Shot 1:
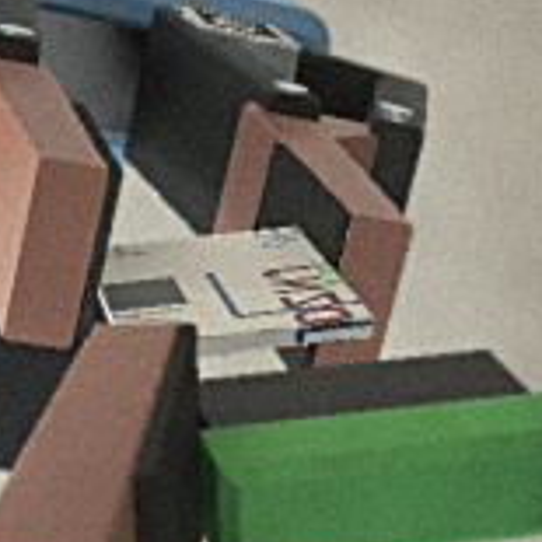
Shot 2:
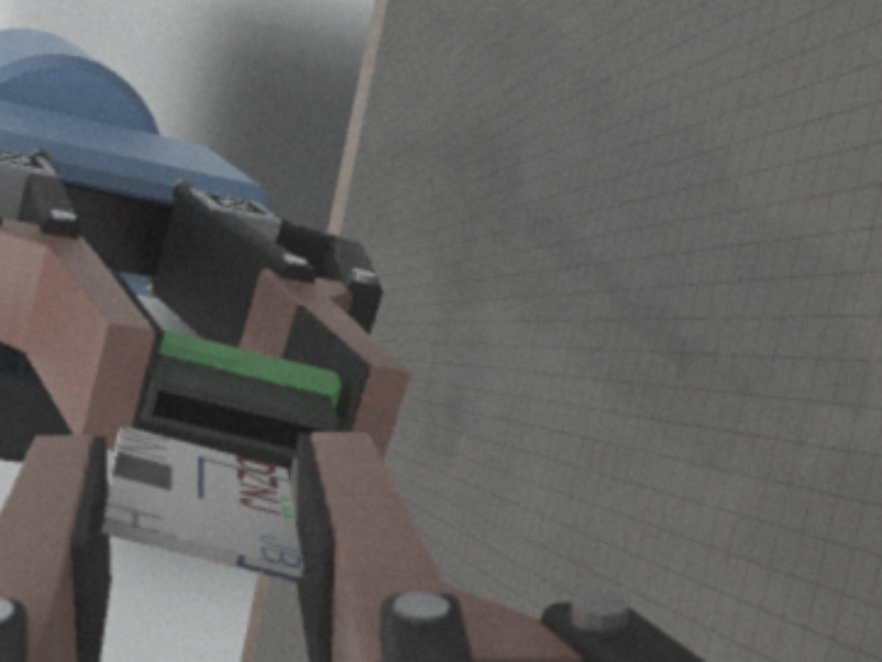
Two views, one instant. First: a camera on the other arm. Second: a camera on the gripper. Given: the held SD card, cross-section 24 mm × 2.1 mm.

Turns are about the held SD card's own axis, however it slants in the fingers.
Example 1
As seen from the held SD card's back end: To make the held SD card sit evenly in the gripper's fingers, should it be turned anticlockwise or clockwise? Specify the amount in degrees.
anticlockwise, 16°

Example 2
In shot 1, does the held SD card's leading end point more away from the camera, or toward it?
toward
